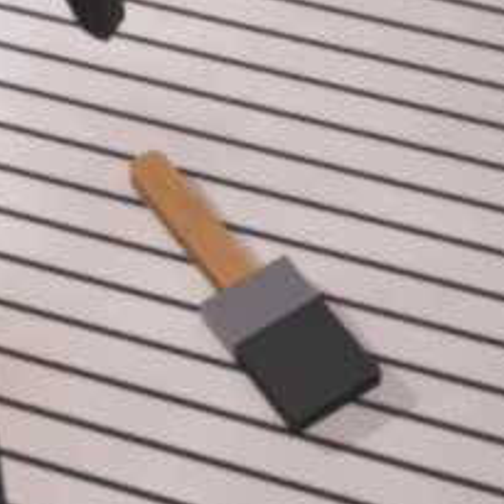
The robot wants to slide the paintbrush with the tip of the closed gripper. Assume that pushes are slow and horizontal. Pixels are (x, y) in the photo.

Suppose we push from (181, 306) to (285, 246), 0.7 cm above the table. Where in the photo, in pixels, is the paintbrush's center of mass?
(252, 297)

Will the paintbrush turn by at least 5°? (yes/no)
yes
